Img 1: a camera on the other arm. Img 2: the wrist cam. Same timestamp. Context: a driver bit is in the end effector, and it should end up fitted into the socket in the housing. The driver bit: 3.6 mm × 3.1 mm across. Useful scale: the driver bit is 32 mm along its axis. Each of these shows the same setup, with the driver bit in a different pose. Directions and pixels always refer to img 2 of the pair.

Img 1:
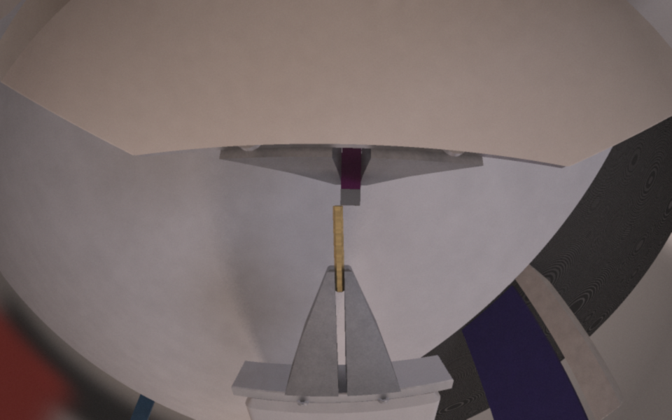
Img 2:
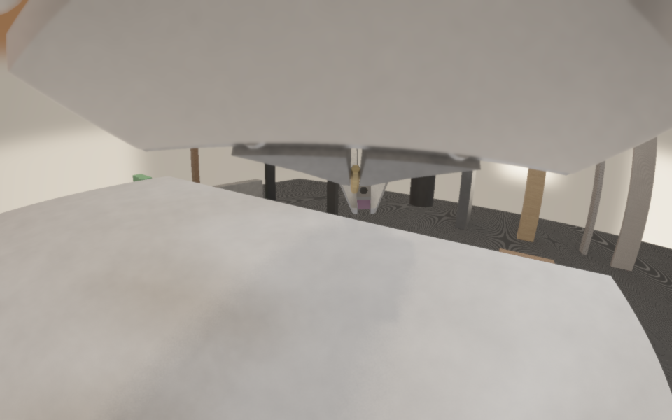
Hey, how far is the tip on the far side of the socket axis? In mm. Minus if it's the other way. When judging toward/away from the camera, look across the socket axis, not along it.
0.2

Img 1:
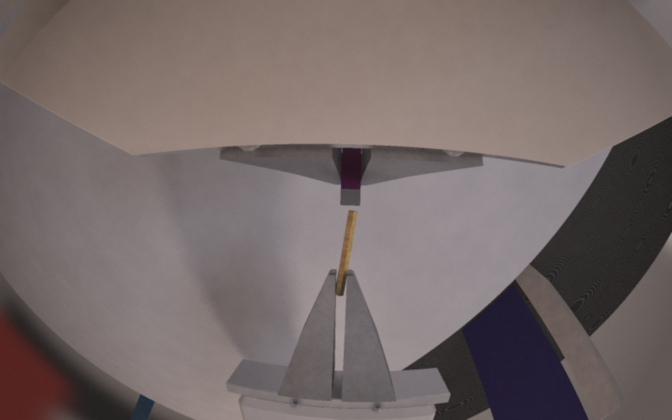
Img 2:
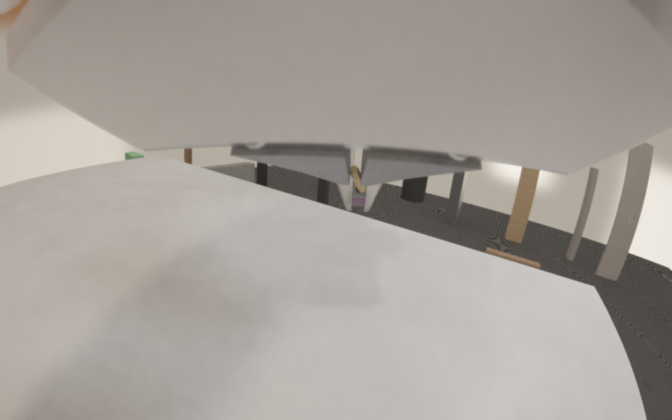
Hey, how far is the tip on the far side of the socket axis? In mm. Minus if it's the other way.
-0.4

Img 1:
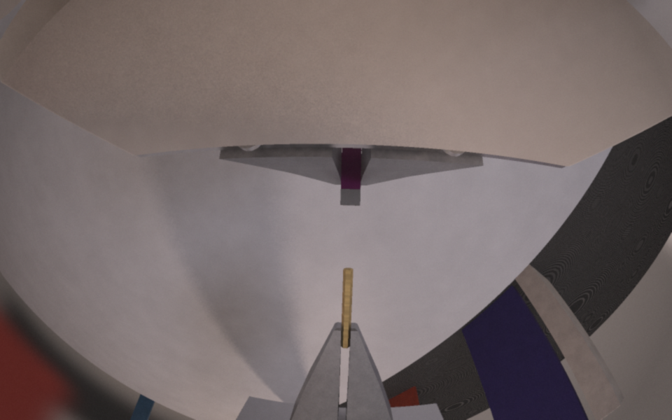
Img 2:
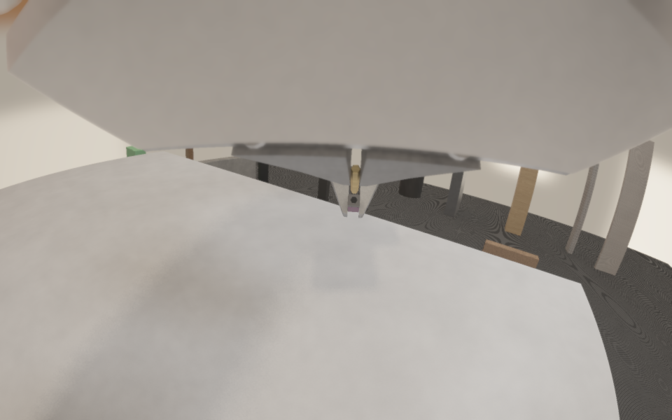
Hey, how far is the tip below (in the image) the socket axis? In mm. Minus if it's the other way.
0.0

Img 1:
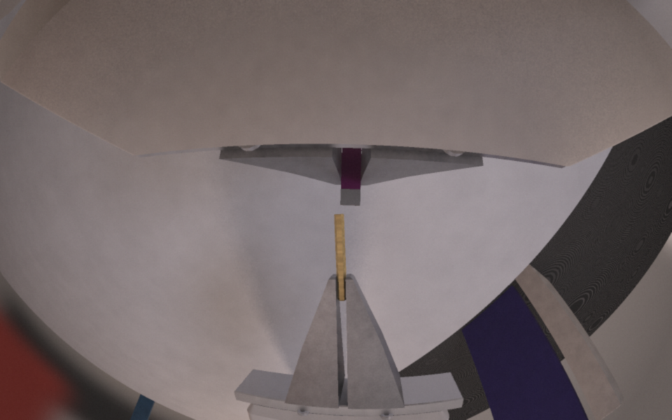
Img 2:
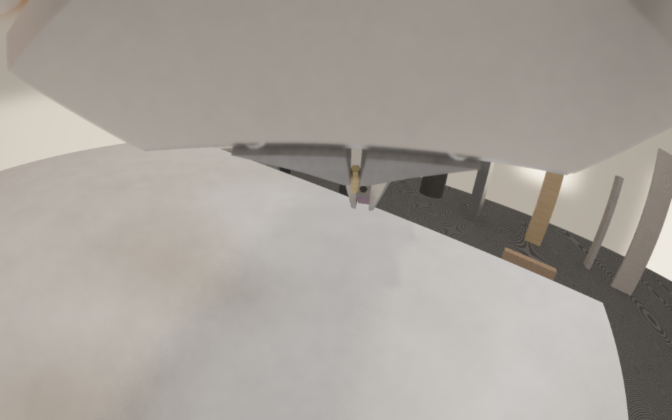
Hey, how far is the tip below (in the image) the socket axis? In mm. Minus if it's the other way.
1.4

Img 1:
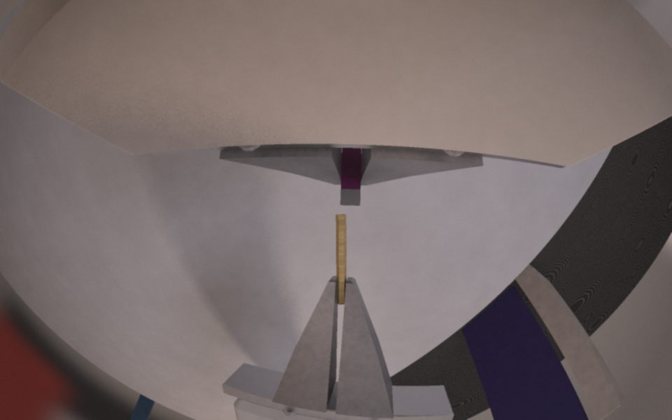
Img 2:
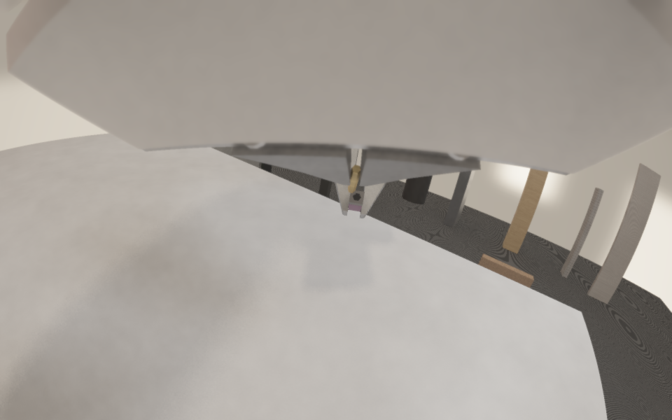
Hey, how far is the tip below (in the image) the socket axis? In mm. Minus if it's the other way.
-2.7

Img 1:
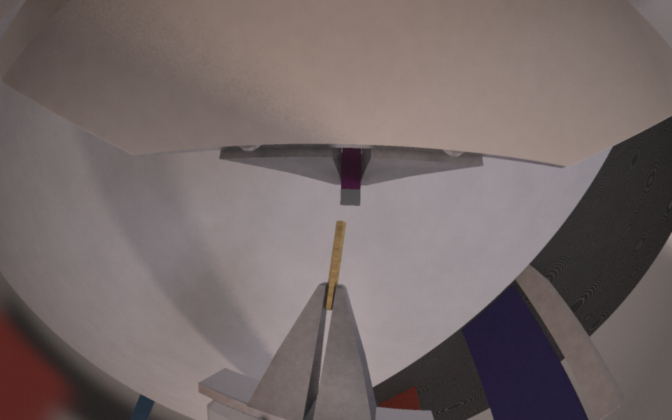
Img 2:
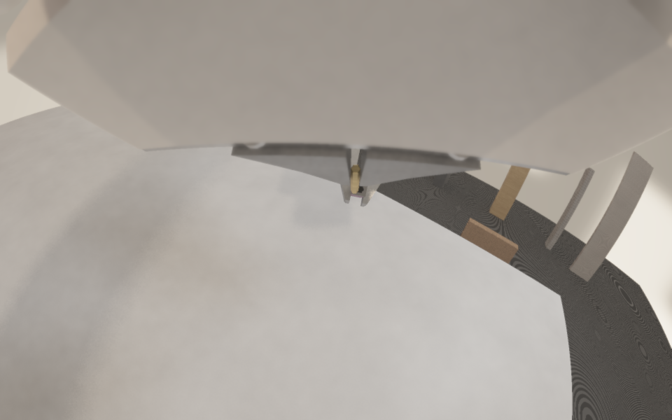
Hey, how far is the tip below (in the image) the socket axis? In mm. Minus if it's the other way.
0.9
